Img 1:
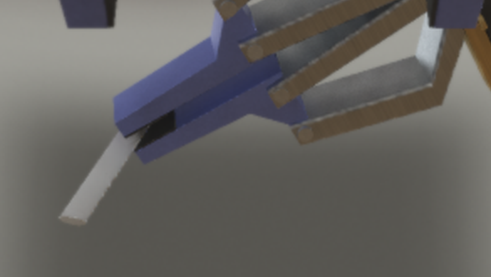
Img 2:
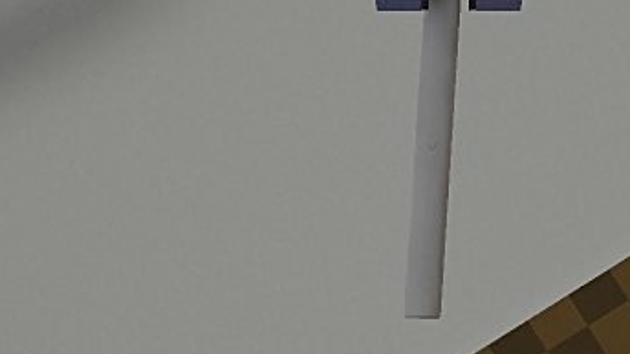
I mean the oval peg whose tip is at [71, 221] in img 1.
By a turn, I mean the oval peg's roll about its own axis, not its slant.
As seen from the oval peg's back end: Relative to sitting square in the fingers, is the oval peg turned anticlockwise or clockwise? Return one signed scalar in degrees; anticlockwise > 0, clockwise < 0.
23

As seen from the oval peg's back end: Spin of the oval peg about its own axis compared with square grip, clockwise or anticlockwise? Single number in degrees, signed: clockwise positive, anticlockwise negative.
-23

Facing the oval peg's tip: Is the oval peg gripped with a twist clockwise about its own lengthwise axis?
Yes
